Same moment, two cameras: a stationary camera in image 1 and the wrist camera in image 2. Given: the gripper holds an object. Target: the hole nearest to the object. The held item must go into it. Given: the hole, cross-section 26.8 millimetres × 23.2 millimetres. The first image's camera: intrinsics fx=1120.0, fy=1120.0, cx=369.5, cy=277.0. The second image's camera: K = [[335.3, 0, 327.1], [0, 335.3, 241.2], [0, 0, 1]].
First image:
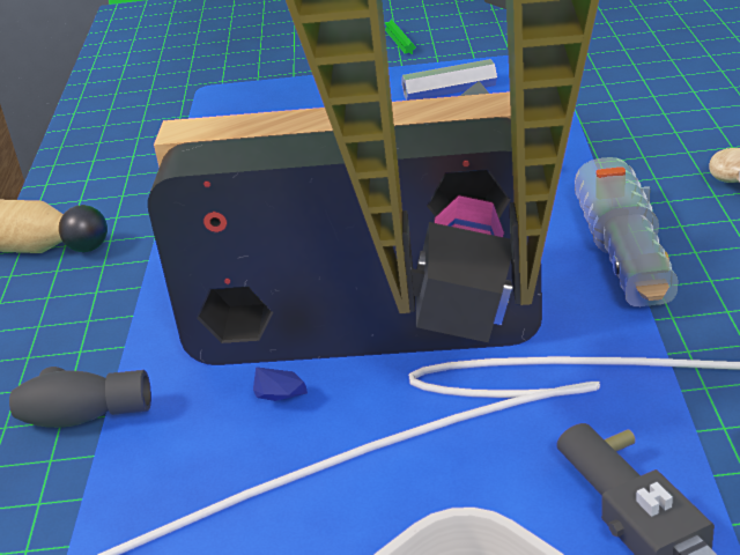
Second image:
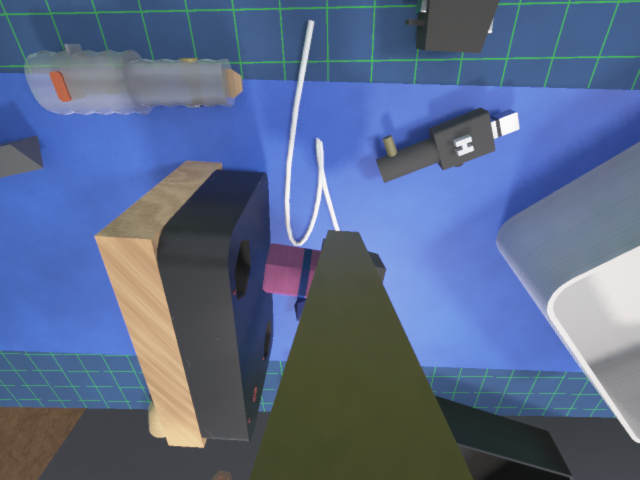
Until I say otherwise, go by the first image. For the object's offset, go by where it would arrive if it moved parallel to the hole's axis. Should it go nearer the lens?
Yes

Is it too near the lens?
No

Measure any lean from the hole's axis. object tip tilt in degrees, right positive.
6.8

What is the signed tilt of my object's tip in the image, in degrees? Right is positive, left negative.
6.8°

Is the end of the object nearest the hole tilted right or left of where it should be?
right

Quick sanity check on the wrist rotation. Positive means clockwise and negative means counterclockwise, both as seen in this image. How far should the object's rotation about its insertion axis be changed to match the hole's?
-14.9°

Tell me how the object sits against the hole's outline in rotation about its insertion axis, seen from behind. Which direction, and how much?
Clockwise, 14.9 degrees

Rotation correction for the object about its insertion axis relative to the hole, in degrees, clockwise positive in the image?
-14.9
